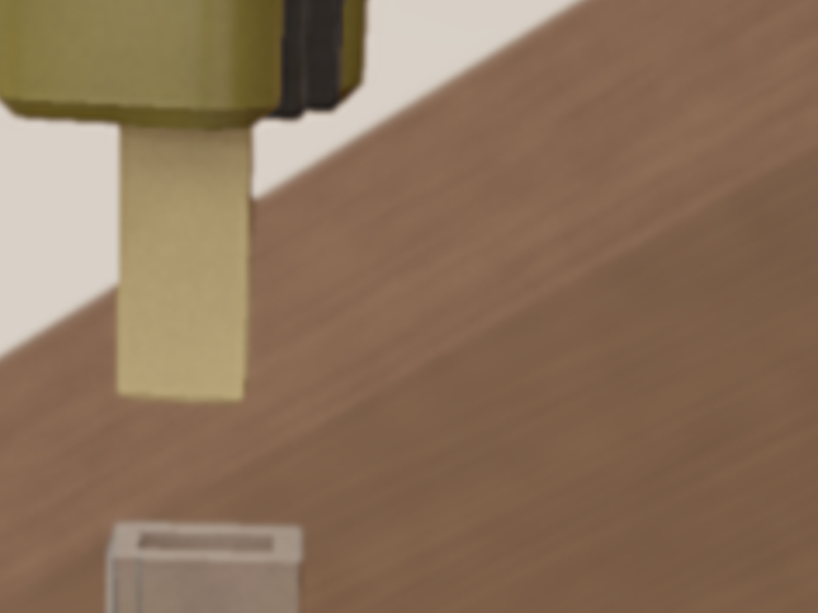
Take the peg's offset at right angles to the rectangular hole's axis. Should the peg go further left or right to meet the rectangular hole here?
right
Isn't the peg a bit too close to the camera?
No
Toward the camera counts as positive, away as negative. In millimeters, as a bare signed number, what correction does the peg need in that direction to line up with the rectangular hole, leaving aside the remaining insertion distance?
6.2
